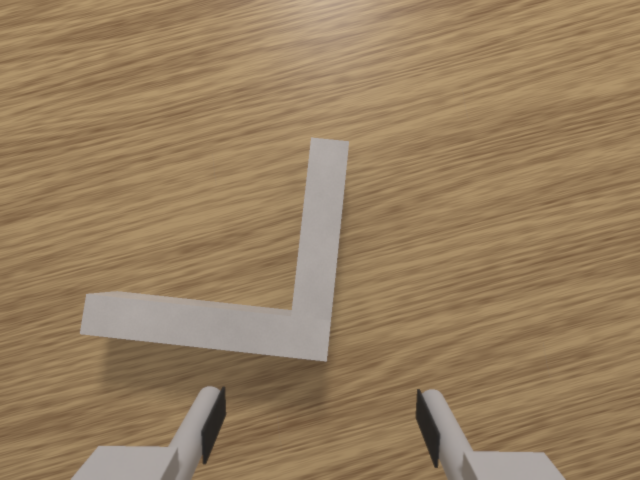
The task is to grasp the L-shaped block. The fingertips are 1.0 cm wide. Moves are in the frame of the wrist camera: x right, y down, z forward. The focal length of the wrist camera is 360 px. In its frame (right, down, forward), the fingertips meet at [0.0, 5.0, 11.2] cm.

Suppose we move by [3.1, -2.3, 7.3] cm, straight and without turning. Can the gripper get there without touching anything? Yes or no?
Yes
